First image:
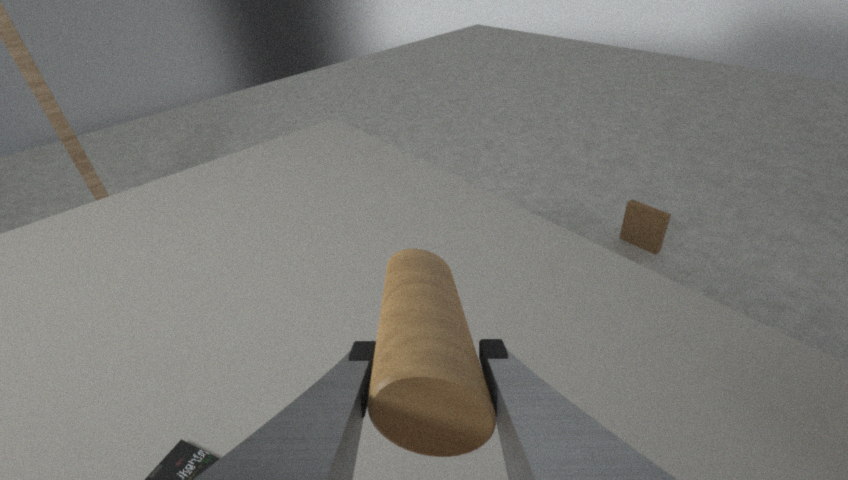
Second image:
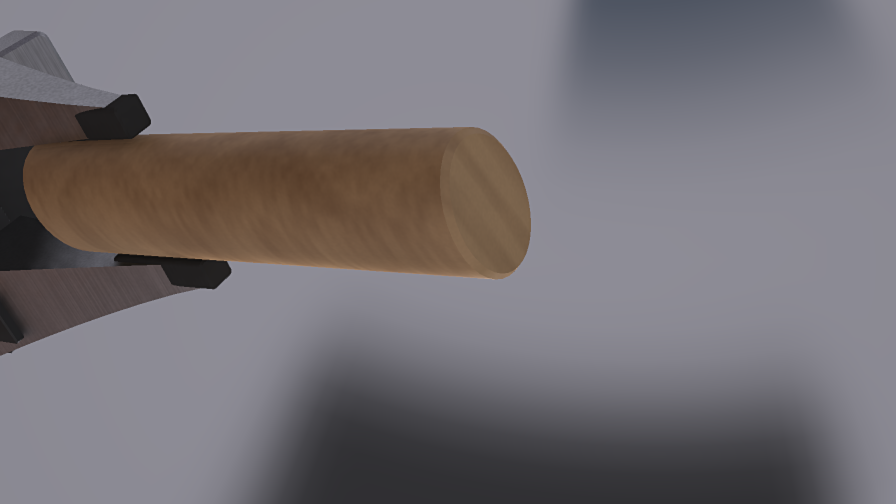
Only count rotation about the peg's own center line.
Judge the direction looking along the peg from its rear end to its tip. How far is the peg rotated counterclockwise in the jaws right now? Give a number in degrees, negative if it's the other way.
-20
